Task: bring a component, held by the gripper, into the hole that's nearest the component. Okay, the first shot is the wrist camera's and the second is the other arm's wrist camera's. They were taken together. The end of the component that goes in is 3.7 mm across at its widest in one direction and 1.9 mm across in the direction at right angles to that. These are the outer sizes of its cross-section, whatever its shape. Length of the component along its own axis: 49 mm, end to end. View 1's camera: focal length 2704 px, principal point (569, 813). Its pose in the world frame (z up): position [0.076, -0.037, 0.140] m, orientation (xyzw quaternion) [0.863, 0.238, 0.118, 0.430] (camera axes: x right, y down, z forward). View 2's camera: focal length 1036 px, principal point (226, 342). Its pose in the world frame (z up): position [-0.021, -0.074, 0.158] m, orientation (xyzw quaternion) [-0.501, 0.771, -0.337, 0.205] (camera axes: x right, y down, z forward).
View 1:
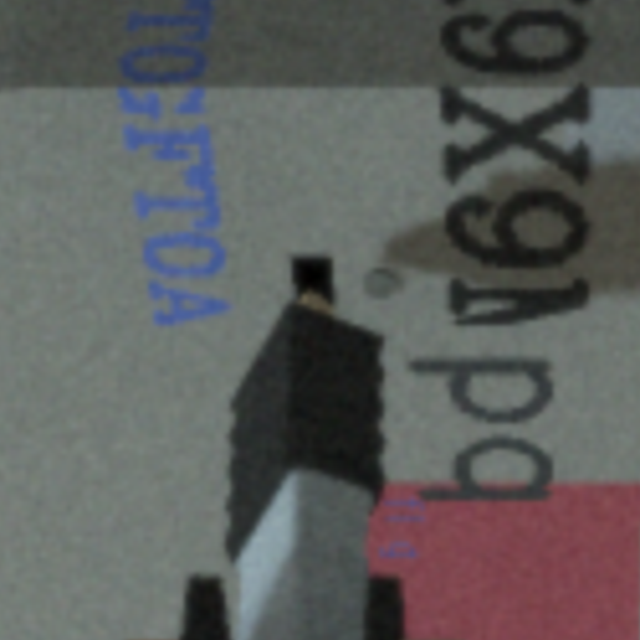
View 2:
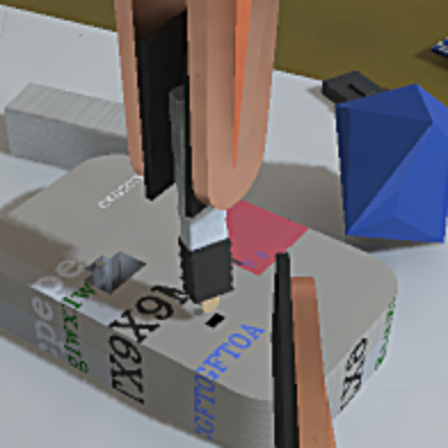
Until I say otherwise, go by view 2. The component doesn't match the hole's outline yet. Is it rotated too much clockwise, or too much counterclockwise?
It's rotated too much clockwise.
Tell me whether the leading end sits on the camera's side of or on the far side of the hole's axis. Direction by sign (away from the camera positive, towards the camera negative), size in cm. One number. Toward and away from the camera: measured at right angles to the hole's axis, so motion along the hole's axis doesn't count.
-0.1
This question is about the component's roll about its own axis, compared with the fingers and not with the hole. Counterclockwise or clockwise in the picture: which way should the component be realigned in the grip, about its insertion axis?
counterclockwise
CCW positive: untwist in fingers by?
+28.4°
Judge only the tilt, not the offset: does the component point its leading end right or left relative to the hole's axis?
Right
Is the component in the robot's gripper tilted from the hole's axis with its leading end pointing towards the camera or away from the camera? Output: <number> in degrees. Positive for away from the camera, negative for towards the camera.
+0.4
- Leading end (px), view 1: (307, 305)
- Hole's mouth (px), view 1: (313, 281)
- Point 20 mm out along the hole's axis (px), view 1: (292, 531)
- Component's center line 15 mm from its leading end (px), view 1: (304, 486)
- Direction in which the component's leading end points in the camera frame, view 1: [-0.05, -0.77, 0.64]
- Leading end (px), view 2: (209, 310)
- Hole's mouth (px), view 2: (214, 320)
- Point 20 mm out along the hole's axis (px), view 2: (216, 242)
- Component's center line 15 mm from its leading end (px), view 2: (205, 251)
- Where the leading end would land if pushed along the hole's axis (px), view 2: (209, 325)
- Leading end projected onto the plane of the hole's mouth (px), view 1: (311, 258)
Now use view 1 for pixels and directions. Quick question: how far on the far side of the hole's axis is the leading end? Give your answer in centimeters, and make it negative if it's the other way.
-0.2
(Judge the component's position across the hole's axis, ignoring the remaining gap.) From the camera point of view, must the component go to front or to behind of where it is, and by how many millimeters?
To behind, 2 mm
